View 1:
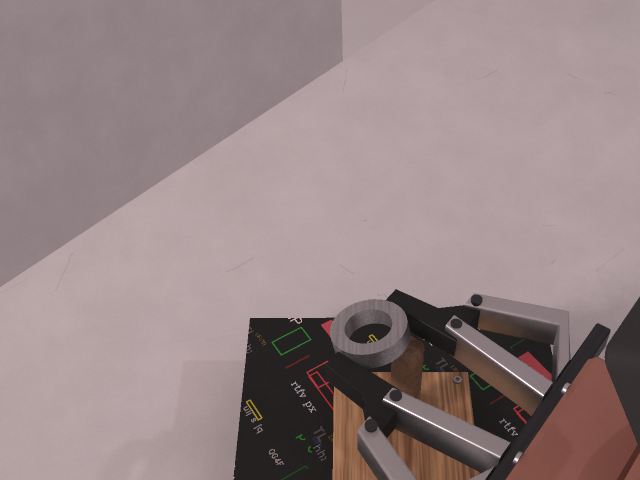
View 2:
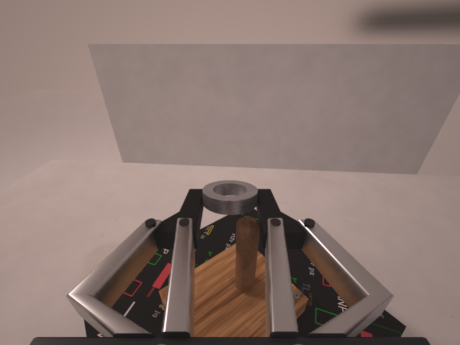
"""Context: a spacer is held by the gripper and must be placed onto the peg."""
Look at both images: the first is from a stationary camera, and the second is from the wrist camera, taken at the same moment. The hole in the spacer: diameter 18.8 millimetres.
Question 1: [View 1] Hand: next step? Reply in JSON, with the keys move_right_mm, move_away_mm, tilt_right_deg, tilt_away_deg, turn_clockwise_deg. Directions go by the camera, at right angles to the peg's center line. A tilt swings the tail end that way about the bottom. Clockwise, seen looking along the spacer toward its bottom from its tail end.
{"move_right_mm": 14.4, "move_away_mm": 2.3, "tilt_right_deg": 11, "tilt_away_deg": -8, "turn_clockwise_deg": 0}
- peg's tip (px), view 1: (408, 344)
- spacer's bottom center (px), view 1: (371, 340)
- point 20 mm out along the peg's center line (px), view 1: (410, 313)
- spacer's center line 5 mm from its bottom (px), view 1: (369, 331)
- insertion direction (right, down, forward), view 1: [0.04, 0.69, 0.72]
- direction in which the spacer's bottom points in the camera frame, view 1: [0.22, 0.78, 0.59]
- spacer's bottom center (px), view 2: (229, 202)
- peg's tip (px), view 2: (248, 222)
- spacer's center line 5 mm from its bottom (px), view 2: (230, 193)
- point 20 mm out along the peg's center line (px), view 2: (250, 191)
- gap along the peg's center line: 4.9 mm
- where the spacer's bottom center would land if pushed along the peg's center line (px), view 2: (229, 208)
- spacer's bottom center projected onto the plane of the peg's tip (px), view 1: (371, 347)
